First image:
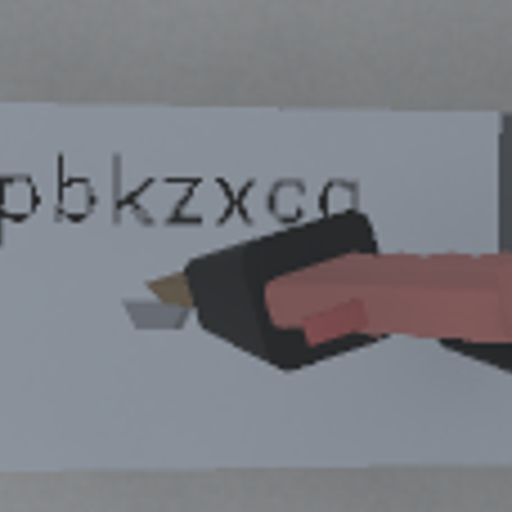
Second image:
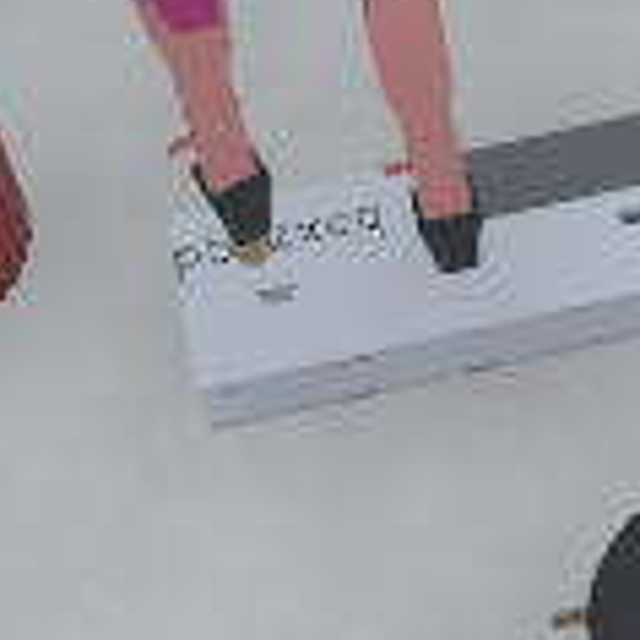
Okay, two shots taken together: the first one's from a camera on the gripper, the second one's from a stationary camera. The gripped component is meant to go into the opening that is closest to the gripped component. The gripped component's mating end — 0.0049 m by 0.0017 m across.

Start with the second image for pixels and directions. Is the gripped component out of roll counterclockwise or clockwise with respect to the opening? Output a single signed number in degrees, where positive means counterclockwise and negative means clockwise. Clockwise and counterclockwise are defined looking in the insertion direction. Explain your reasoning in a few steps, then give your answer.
Across its tip, its midline runs from (251, 267) to (265, 259)
Matched to the opening, that would run from (250, 265) to (265, 261)
So it's rolled about 18° counterclockwise
=> 18

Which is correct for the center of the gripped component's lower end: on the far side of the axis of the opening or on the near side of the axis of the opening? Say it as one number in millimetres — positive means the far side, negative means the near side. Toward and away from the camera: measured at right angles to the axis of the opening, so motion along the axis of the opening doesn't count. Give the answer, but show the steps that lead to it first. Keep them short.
The second image: tip at (258, 263), opening at (277, 295)
The first image: tip at (169, 284), opening at (159, 314)
Let g be the gap along the axis, d the offset away from the second image's camera, and s the offset to the right in the second image
s ≈ -1.1 mm
In the second image it looks 4.4 mm out along the axis: 0.48 g + 0.88 d = 4.4
In the first image it looks -2.0 mm across the axis (down is positive): -0.99 d - 0.17 s = -2.0
Solving: g = 5.1 mm, d = 2.2 mm
=> 2.2
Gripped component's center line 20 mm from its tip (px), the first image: (299, 289)
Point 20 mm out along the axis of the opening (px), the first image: (282, 324)
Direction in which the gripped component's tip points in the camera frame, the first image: [-0.20, -0.03, 0.98]
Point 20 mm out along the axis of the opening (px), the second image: (254, 218)
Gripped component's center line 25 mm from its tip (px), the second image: (228, 165)
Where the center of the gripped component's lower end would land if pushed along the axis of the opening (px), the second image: (264, 282)
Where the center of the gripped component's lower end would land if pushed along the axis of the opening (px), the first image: (141, 283)

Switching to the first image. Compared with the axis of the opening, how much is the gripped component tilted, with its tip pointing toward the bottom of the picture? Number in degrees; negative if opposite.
0
